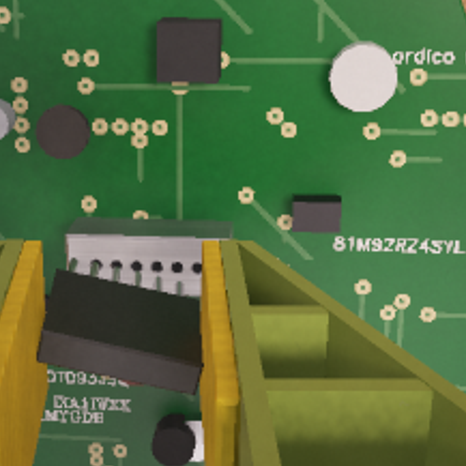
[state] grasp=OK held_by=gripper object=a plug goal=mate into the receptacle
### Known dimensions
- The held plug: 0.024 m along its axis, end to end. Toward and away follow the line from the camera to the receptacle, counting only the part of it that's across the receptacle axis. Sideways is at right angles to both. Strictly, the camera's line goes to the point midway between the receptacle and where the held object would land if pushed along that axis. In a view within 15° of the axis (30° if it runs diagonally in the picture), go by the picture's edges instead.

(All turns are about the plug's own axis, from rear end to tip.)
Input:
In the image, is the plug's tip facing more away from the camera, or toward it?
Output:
Away

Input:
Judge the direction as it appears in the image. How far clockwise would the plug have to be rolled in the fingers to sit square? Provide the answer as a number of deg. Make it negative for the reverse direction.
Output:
-13
